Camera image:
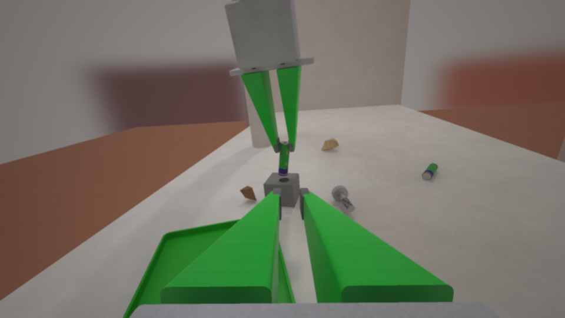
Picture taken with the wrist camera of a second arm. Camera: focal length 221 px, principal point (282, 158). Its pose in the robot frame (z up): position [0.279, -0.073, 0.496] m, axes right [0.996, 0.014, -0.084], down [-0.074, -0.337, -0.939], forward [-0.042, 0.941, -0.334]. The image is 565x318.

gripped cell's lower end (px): (282, 174)
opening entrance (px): (284, 180)
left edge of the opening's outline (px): (278, 180)
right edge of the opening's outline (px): (289, 179)
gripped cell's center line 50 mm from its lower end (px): (285, 142)
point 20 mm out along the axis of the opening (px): (282, 167)
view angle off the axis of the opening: 65.0 deg
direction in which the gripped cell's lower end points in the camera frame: [-0.07, 0.92, 0.38]
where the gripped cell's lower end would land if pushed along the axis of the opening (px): (283, 180)
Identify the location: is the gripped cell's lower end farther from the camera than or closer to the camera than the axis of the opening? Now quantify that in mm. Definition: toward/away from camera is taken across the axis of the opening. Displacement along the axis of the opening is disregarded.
Can't tell exactly from this view: somewhere between 4.0 mm closer and 12.0 mm farther. I'd look again from closer, or from another side.
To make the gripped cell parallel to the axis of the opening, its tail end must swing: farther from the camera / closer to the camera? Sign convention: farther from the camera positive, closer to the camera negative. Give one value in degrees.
3.1
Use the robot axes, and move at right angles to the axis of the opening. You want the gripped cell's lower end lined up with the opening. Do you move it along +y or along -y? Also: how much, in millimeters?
Hard to tell from this view: probably between 13.0 mm -y and 2.0 mm +y. I'd look again from closer, or from another side.
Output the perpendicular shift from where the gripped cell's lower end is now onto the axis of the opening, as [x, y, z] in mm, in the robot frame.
[0.9, 0.1, 0.0]
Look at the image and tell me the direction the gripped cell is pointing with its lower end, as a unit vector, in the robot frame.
[-0.15, 0.05, -0.99]
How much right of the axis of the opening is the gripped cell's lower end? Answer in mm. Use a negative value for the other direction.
-0.9
